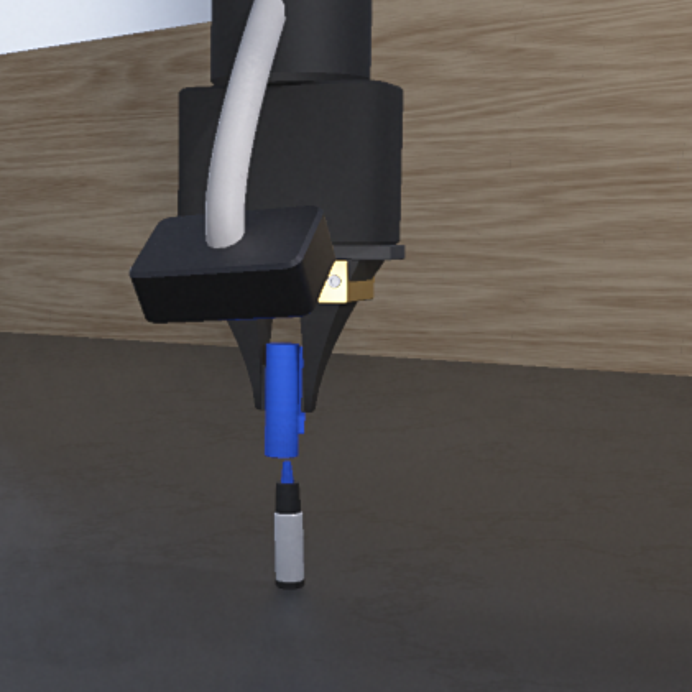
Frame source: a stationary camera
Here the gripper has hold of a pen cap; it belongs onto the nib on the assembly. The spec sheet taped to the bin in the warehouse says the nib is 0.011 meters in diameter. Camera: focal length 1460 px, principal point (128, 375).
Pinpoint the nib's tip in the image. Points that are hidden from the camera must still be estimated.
(286, 461)

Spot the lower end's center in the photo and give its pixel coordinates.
(281, 455)

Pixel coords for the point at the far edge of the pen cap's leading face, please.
(281, 453)

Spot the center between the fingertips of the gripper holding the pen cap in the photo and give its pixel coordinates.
(285, 410)

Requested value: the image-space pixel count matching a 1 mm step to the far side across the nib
0.4

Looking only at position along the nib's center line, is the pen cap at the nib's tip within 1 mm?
no

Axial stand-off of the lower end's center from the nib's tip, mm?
3.6 mm

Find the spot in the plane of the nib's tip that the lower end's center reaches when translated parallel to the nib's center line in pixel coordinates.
(281, 464)

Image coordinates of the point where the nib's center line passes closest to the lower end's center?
(286, 453)

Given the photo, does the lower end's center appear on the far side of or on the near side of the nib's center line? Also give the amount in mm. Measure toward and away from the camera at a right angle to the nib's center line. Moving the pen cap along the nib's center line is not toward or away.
Unclear from this view: probably between 11.0 mm to the near side and 5.0 mm to the far side. I'd look again from closer, or from another side.

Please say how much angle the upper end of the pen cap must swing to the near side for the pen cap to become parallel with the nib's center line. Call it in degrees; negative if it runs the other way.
2

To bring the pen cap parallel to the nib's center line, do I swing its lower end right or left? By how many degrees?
2° right
